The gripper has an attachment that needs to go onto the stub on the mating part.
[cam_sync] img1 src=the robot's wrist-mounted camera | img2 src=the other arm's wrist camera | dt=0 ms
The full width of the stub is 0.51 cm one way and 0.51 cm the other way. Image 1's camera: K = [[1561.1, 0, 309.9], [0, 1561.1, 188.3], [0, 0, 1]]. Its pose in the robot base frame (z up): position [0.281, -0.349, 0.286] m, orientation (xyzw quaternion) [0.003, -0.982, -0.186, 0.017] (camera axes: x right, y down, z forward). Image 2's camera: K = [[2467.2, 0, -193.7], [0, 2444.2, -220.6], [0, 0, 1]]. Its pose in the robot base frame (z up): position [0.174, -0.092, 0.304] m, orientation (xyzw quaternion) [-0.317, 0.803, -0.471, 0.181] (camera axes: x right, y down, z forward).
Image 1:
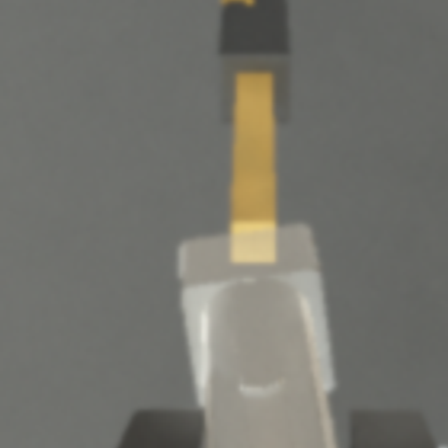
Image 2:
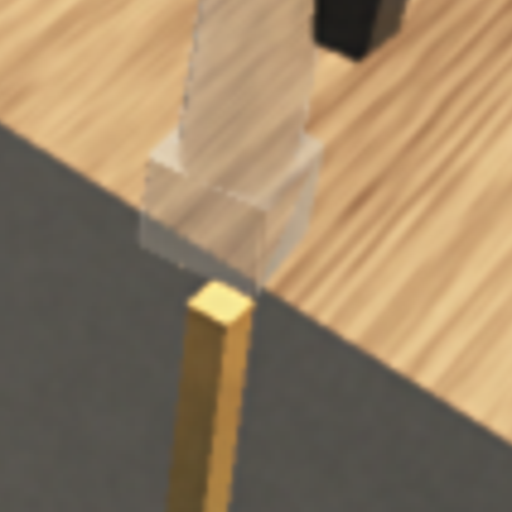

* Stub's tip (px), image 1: x=253, y=242
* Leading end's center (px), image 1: x=253, y=289
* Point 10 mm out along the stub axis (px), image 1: x=253, y=278
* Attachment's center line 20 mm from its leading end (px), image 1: x=263, y=375
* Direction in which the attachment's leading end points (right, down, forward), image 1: [-0.08, -0.36, 0.93]
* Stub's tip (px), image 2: x=220, y=302
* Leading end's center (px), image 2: x=221, y=237
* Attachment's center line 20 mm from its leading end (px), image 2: x=247, y=93
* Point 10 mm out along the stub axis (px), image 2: x=229, y=232
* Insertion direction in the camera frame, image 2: [-0.01, 0.87, 0.49]
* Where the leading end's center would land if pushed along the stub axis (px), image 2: x=213, y=308
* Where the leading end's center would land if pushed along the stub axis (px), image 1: x=253, y=253
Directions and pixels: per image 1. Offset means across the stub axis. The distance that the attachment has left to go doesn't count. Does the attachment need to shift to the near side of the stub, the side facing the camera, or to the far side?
near
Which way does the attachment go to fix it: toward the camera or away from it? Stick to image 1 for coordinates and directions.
Toward the camera, 1 mm.
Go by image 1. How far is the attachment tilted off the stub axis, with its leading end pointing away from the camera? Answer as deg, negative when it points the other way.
0
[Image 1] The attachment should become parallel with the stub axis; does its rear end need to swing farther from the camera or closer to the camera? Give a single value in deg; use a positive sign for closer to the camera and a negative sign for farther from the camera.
0
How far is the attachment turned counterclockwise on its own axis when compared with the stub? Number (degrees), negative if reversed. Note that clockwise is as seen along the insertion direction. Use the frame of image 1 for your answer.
+7
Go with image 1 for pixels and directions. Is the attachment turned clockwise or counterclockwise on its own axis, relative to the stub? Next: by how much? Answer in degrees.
7° counterclockwise
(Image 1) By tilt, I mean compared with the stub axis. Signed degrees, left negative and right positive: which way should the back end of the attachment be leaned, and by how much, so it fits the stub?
-3°
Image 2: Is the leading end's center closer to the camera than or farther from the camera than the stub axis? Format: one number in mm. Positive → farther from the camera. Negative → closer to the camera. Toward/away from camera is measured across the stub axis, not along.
-1
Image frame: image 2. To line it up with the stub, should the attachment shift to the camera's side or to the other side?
the other side
